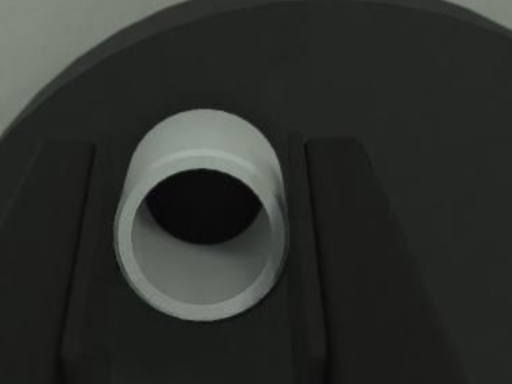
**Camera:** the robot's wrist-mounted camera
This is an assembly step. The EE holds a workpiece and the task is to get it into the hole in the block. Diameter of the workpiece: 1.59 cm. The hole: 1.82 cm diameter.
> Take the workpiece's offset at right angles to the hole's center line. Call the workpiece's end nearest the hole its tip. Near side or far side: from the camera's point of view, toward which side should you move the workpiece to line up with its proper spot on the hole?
Far side
